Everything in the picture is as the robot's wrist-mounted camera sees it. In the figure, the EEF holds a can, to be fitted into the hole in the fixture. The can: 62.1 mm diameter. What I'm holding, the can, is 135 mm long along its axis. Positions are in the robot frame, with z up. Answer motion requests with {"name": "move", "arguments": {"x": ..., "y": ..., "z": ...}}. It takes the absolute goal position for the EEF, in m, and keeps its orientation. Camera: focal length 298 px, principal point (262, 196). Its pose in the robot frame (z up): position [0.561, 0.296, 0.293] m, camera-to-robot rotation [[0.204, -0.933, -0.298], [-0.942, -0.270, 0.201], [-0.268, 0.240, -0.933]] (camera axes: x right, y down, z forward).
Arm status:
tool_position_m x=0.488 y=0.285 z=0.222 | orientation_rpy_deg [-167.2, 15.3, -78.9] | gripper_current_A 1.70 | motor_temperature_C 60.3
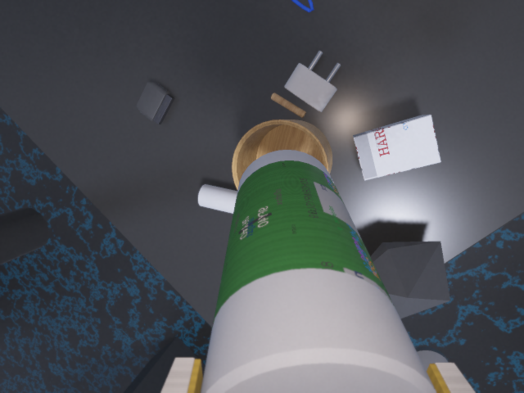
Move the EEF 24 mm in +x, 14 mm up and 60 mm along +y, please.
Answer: {"name": "move", "arguments": {"x": 0.512, "y": 0.345, "z": 0.236}}
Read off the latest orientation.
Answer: [-167.2, 15.3, -78.9]
